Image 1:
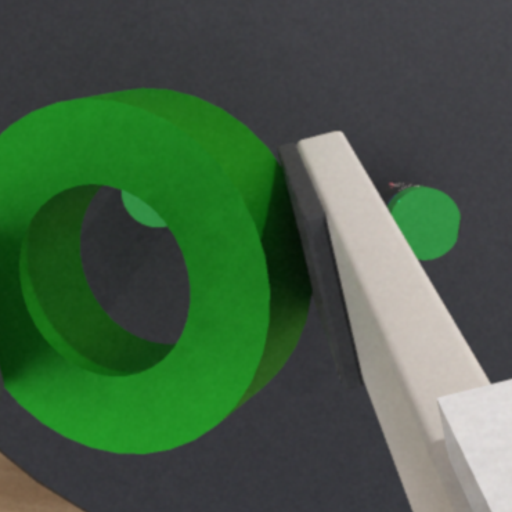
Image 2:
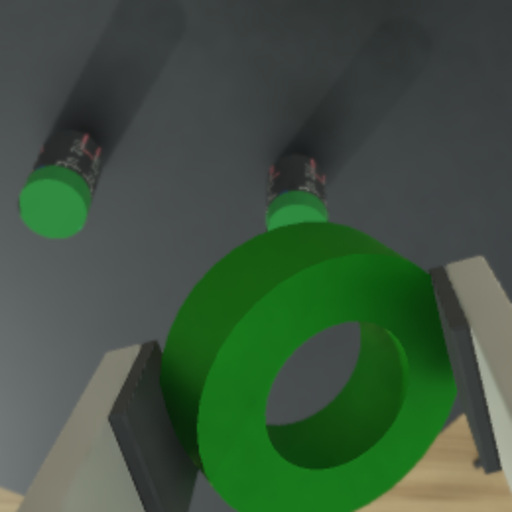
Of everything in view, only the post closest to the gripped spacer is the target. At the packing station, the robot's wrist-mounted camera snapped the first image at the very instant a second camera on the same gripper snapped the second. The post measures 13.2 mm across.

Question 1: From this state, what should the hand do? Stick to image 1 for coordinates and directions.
Swing the gripped spacer's back end 27 degrees right and 7 degrees up in the image, pivoting on its leading end. Shift the gripped spacer 5.9 mm up in the image. Then slide it straight on.

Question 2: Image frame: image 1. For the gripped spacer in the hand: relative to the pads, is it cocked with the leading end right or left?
Right

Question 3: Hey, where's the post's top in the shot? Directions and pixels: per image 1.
(157, 190)

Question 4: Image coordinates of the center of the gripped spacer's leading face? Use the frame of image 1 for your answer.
(157, 256)

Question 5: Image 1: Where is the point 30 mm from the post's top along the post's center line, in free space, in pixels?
(153, 202)

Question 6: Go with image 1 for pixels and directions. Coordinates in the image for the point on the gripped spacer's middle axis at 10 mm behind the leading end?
(120, 273)

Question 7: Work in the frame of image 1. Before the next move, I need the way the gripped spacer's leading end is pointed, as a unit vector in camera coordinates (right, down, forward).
[0.43, -0.23, 0.87]

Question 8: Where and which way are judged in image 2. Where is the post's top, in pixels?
(297, 233)

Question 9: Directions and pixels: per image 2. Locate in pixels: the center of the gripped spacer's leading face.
(294, 356)

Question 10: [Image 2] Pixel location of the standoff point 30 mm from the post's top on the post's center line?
(300, 312)

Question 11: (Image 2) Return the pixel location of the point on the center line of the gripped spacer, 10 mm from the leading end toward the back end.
(324, 383)

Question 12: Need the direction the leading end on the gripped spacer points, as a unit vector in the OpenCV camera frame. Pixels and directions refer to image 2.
[-0.53, -0.43, 0.73]

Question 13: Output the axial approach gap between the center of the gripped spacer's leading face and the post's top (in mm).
51.6

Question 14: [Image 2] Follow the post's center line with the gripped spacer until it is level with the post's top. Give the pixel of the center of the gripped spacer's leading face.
(291, 207)

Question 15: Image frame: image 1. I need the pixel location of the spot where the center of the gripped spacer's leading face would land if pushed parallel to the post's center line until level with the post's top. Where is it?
(164, 223)

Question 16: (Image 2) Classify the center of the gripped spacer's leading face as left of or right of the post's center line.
Left
